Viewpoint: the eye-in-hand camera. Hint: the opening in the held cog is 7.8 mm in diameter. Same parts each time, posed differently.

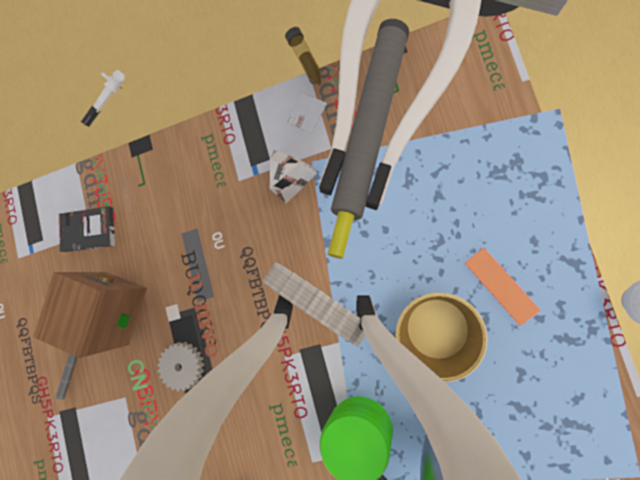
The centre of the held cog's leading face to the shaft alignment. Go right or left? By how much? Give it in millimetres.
right, 1 mm
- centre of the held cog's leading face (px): (322, 294)
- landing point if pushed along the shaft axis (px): (333, 255)

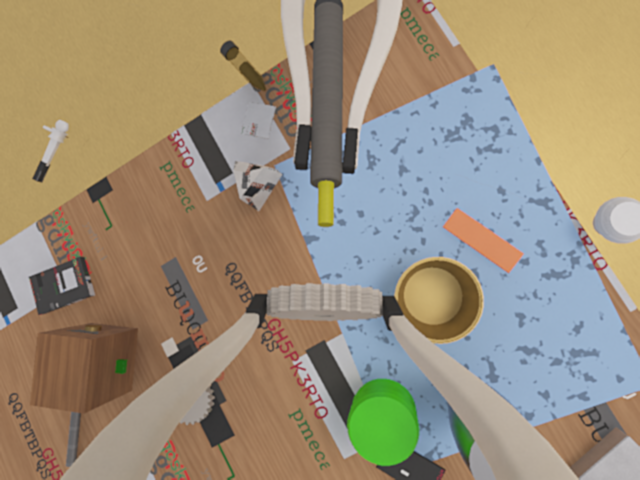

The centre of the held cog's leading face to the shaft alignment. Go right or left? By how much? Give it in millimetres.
0 mm
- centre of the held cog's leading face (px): (324, 292)
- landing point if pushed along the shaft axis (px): (325, 225)
